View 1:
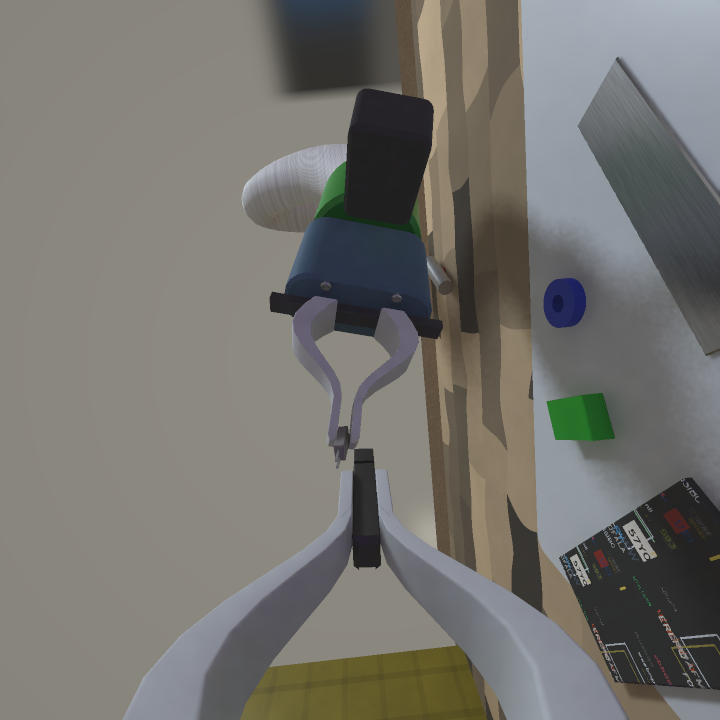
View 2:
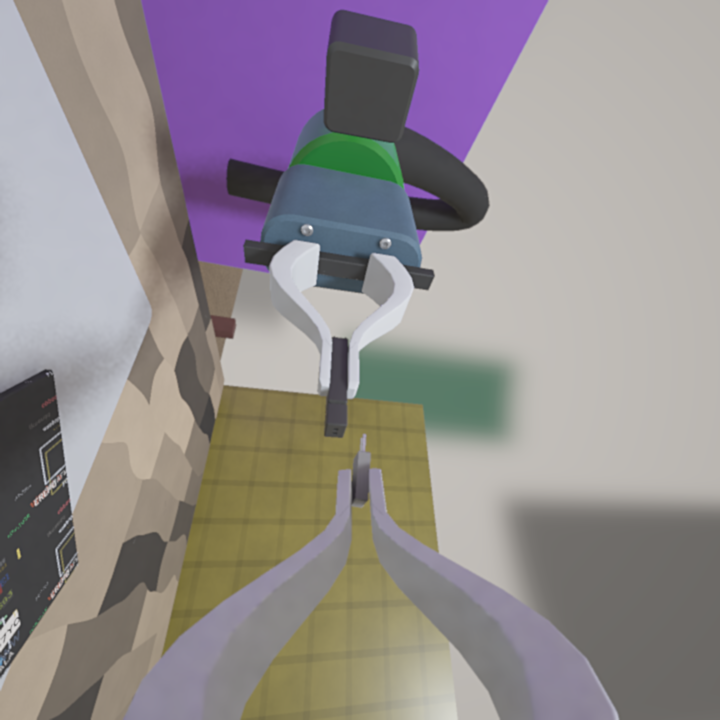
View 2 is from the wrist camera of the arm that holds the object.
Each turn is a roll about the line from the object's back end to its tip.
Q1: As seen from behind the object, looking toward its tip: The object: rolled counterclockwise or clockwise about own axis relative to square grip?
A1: Clockwise
